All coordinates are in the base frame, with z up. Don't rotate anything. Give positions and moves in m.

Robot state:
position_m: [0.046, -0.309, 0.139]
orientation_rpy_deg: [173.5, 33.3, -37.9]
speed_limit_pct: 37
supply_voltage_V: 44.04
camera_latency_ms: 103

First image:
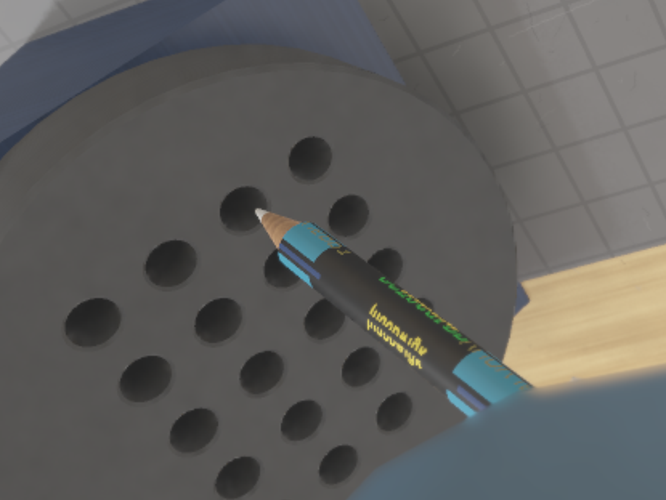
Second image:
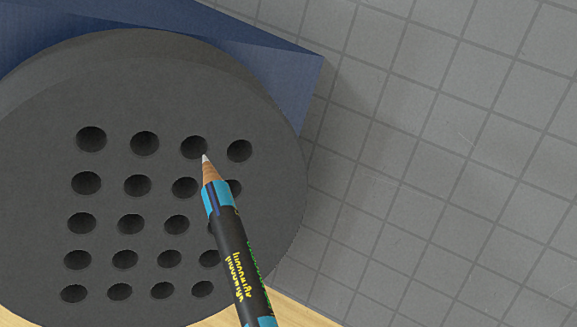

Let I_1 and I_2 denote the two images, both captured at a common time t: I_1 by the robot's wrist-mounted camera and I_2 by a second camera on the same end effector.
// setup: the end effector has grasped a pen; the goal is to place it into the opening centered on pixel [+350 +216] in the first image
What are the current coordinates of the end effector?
[0.046, -0.309, 0.139]
